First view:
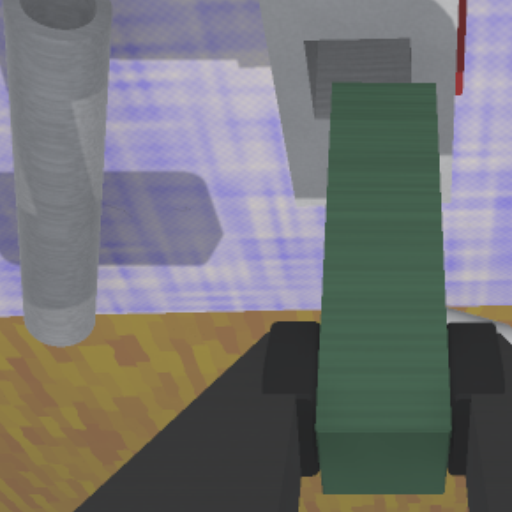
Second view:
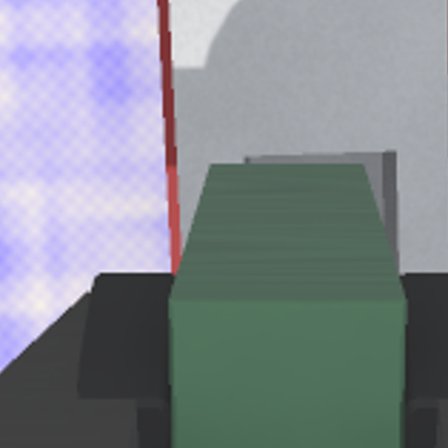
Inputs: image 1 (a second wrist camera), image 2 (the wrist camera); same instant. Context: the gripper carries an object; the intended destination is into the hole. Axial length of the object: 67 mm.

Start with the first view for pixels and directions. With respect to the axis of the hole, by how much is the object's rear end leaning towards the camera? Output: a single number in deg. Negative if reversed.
5.6
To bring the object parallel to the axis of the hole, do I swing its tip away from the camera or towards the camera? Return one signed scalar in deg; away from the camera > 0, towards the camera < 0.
-5.6
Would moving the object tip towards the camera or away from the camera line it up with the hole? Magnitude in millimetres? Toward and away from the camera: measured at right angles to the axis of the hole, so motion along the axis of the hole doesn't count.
0.2 mm away
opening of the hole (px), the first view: [360, 80]
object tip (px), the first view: [384, 122]
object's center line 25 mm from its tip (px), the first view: [383, 230]
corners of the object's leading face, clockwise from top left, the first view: [332, 81], [435, 81], [431, 161], [336, 160]
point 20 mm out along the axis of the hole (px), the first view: [358, 167]
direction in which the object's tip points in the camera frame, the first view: [-0.01, -0.84, 0.55]
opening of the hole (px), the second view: [322, 231]
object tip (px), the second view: [287, 239]
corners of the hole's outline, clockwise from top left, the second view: [243, 156], [396, 151], [400, 304], [249, 309]
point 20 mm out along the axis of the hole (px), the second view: [326, 247]
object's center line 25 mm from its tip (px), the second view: [287, 288]
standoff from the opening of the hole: 10.0 mm
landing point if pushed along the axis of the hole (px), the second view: [287, 231]
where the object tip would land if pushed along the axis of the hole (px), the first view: [384, 80]
